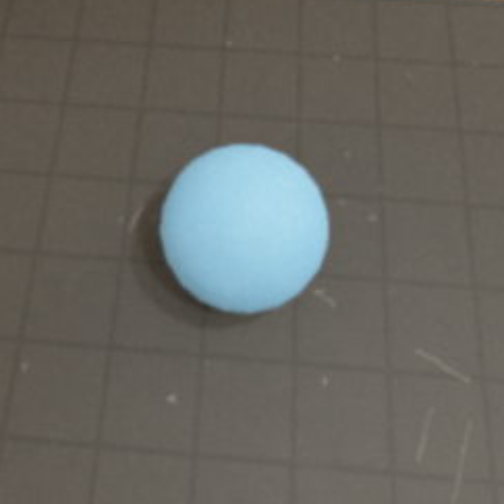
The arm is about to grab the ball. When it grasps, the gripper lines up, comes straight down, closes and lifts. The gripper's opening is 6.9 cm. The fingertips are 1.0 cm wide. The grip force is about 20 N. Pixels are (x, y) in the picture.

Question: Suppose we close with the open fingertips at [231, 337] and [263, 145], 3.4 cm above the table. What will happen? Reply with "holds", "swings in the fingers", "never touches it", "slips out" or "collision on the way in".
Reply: holds
